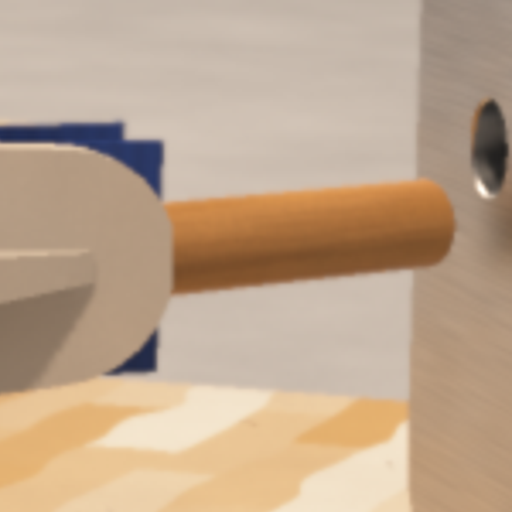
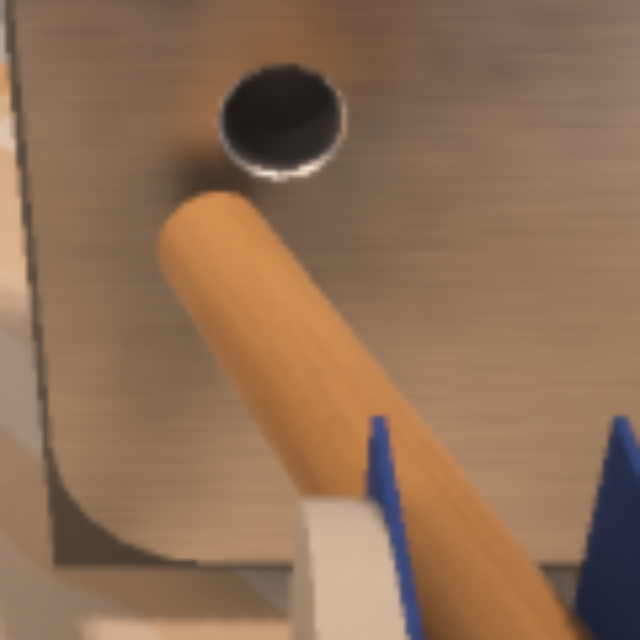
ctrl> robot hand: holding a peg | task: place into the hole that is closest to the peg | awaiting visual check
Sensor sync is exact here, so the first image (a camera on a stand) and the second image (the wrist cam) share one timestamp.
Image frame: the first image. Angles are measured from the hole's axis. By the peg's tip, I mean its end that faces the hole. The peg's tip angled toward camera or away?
away
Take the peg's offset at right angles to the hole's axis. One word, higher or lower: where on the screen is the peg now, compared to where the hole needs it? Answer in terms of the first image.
lower
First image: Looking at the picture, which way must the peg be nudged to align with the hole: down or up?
Up
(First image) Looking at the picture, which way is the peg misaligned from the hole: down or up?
Down
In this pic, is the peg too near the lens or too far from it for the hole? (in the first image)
Too far
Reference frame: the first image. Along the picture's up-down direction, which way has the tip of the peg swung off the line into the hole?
Upward
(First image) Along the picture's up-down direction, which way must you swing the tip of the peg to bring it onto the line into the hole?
Downward
